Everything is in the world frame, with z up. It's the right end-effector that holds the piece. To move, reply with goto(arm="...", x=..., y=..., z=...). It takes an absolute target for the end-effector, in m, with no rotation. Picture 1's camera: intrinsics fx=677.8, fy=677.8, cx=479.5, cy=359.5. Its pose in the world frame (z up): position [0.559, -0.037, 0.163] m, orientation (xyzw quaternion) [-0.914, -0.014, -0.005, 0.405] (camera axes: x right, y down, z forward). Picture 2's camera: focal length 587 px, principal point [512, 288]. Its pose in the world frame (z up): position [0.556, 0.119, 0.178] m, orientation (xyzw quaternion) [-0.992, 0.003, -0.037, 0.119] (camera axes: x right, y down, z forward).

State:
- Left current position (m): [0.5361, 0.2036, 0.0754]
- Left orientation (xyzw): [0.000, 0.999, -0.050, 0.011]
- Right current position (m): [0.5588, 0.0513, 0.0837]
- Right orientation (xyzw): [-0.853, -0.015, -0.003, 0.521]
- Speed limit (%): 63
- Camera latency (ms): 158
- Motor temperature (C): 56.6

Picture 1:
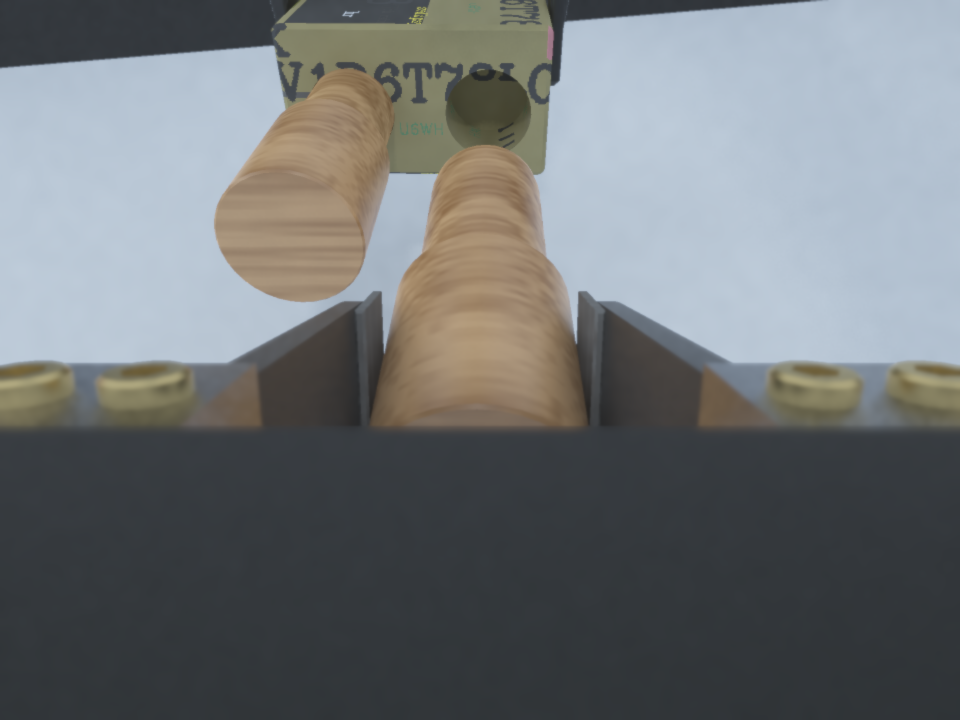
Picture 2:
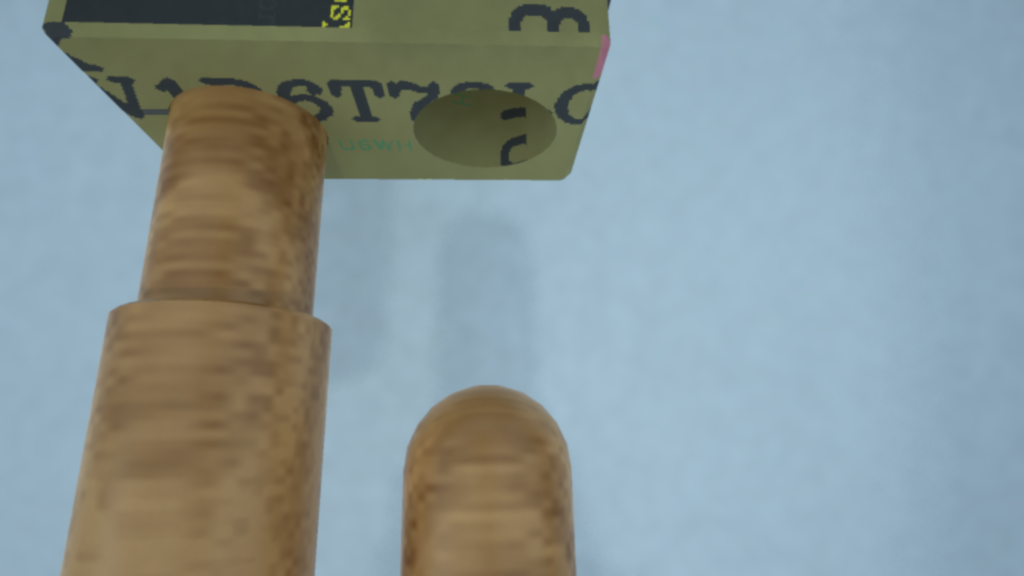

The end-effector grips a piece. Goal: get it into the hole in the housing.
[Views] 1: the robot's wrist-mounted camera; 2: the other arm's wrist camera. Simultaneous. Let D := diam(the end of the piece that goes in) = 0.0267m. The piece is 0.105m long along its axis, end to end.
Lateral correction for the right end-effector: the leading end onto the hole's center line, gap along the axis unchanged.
goto(arm="right", x=0.5588, y=0.0513, z=0.0838)
